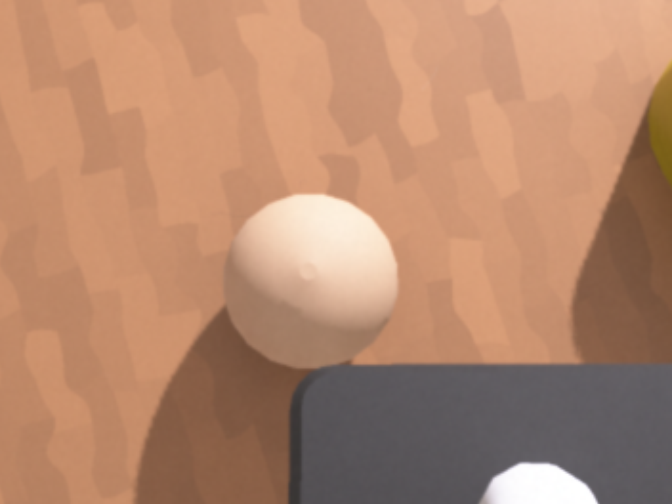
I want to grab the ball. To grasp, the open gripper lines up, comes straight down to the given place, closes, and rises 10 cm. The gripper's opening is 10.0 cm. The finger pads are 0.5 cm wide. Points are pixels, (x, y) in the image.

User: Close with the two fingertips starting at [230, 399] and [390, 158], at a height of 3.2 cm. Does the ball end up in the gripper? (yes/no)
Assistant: yes
